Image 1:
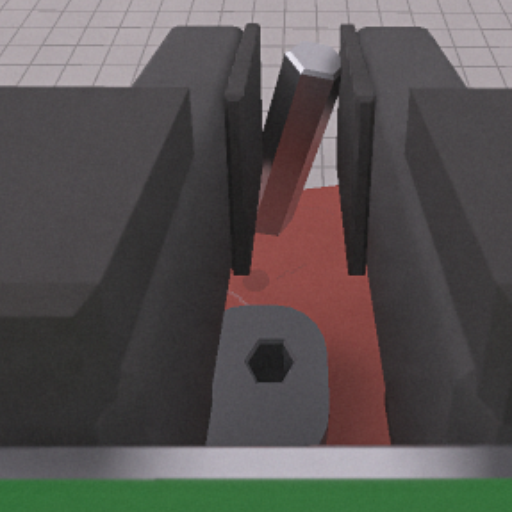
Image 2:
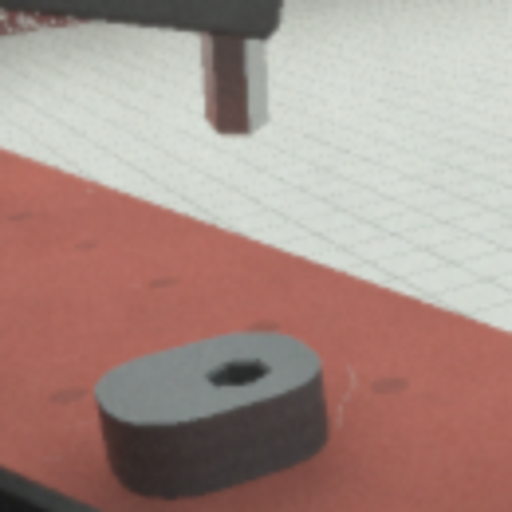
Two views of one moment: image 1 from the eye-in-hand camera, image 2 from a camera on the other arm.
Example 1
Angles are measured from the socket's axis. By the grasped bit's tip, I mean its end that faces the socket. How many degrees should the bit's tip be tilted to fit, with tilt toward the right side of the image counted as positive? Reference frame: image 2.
4°

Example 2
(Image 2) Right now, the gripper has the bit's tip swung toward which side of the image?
Left

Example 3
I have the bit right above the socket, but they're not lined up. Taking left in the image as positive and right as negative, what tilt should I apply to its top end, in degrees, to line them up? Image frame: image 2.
4°

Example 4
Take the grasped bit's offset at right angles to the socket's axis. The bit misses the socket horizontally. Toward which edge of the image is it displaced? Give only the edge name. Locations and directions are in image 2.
right

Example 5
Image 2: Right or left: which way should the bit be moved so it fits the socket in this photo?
left

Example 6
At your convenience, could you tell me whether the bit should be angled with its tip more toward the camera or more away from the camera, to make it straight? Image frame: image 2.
Toward

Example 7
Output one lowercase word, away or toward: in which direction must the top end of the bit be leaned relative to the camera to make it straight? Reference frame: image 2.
away

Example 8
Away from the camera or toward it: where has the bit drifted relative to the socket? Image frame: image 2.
Away from it

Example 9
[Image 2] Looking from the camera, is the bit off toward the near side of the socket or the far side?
Far side
